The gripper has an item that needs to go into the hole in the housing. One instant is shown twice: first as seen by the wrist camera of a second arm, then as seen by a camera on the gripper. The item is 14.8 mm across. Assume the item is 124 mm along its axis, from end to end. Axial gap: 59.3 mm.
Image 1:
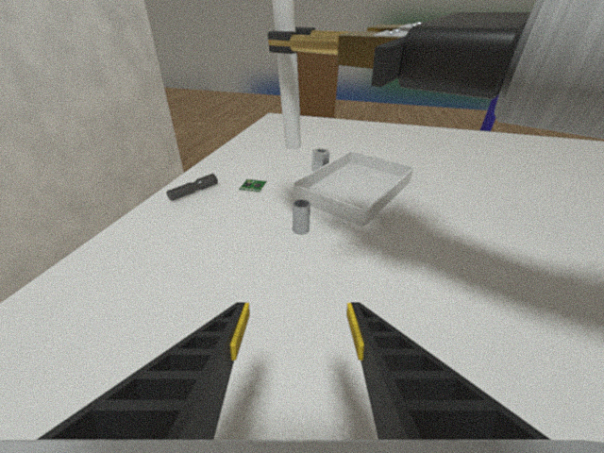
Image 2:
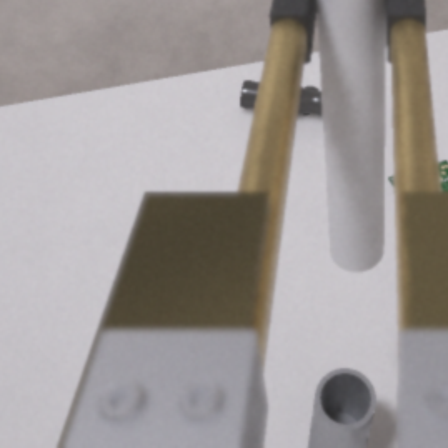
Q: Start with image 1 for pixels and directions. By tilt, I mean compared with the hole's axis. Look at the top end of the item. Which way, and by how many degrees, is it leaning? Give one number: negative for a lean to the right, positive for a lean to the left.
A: +4.2°
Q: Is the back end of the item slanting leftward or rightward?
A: It slants leftward.
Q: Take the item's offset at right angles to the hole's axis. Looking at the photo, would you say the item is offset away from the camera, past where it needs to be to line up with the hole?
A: Yes
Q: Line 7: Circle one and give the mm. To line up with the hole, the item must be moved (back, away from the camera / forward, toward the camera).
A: Forward, toward the camera, 3.1 mm
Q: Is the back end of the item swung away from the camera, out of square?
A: No
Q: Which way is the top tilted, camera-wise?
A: Toward the camera.
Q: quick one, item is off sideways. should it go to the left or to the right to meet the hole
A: to the right
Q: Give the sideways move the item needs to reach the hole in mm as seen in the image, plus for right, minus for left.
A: +8.9 mm
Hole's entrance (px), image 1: (301, 203)
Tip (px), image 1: (293, 146)
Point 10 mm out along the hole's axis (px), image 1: (301, 194)
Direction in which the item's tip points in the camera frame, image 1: [0.05, 0.76, 0.65]
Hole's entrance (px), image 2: (345, 398)
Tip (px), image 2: (357, 249)
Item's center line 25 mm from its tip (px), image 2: (355, 185)
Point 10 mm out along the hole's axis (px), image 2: (348, 380)
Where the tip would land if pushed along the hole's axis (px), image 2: (337, 369)
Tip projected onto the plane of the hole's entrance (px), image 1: (293, 201)
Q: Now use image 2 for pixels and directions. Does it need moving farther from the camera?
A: No.
